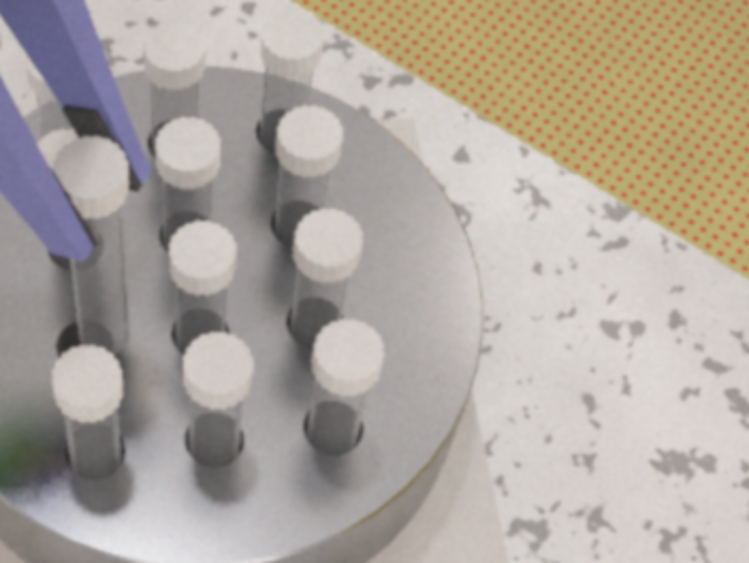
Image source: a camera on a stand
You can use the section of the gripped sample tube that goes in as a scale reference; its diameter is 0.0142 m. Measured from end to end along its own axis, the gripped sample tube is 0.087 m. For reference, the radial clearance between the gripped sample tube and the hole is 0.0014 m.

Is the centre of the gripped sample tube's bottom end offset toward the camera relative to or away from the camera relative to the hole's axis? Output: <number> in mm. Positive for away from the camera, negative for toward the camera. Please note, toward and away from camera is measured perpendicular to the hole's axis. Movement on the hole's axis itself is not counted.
-2.1
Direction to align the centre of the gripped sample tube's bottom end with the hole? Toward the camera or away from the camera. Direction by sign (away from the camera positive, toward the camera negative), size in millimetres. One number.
2.1
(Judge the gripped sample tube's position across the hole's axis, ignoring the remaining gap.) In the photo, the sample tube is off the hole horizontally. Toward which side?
The right side
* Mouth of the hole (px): (85,345)
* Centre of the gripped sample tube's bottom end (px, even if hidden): (104,336)
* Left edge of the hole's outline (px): (55,348)
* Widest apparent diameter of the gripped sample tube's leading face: 45 px
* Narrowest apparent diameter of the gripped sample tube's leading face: 40 px
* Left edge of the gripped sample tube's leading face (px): (82,338)
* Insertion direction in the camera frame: [0.03, 0.45, 0.89]
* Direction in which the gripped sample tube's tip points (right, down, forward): [0.03, 0.45, 0.89]
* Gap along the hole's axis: 8.8 mm
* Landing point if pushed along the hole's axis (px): (106,350)
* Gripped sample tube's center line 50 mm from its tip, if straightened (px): (97,246)
